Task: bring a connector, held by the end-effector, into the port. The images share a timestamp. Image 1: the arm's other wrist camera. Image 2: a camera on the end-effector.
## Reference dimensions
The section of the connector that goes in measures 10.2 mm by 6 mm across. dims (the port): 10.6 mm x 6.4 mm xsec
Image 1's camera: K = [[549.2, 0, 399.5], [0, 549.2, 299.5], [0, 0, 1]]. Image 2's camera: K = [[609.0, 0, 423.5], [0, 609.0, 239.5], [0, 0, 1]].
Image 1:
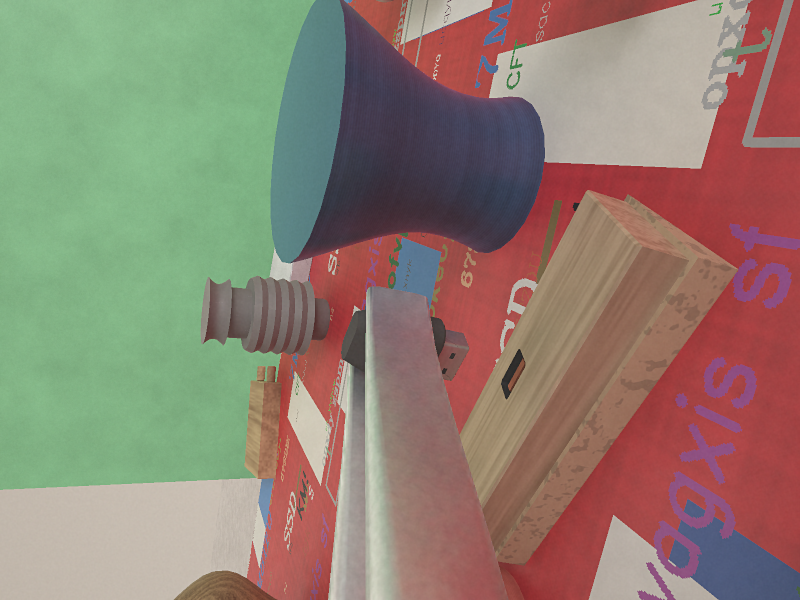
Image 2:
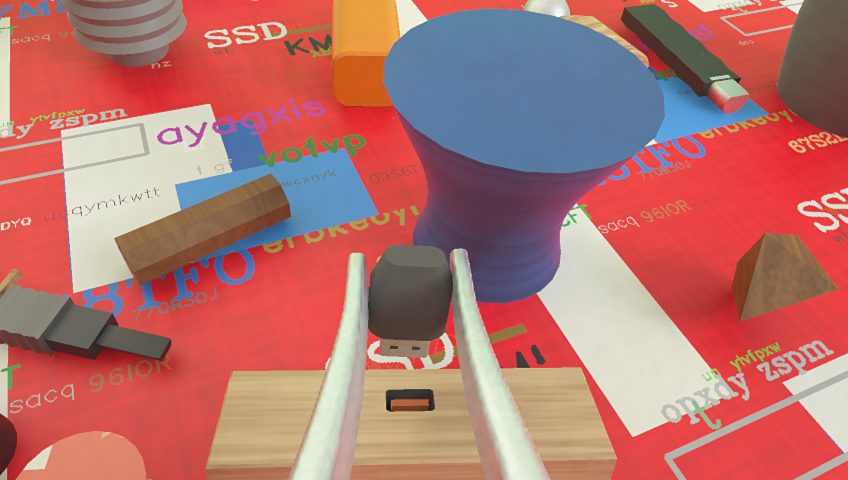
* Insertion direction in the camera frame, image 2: [-0.05, 0.84, 0.54]
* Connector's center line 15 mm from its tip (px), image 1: (396, 344)
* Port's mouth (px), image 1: (512, 374)
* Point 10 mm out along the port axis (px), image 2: (412, 366)
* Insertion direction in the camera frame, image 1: [0.95, 0.24, 0.20]
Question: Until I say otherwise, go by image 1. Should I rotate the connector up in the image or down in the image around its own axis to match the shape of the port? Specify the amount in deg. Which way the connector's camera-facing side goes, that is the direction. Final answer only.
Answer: 1 degree up
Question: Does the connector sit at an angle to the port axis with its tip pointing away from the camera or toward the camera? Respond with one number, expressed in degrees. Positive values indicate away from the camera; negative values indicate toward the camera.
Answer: +7
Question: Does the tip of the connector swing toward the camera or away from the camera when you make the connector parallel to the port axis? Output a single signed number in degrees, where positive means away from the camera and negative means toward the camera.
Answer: -7
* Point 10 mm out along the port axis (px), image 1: (471, 364)
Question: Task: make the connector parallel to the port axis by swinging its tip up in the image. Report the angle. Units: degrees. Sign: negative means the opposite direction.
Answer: -2
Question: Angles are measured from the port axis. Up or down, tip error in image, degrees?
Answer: Up 2°
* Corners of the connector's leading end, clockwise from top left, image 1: (463, 331), (470, 348), (451, 382), (446, 364)
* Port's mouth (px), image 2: (410, 400)
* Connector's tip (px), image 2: (403, 346)
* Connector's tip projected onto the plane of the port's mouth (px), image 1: (505, 368)
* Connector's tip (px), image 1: (457, 357)
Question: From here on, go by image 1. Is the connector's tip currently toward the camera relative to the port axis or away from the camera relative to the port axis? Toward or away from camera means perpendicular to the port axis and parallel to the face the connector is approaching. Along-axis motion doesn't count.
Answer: Away
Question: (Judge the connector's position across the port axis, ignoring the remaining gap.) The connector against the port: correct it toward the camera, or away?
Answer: toward the camera
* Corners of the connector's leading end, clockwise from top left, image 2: (379, 335), (426, 337), (428, 358), (379, 356)
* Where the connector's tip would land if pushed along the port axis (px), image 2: (401, 386)
